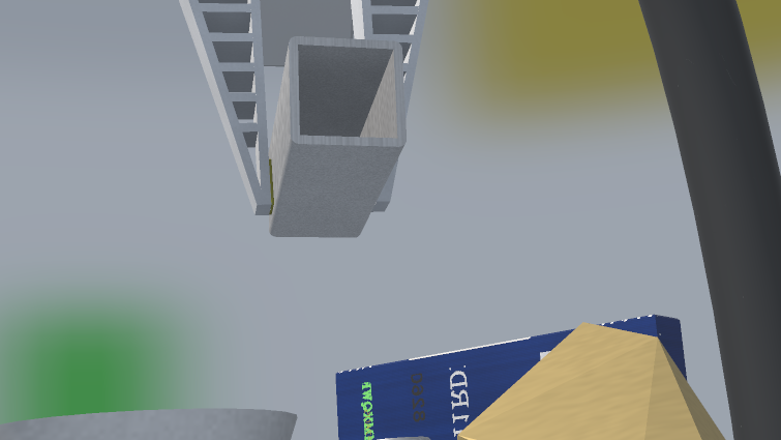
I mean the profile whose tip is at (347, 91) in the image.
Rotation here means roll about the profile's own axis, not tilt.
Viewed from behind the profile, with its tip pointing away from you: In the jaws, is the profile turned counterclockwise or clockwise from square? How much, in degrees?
2.7 deg counterclockwise
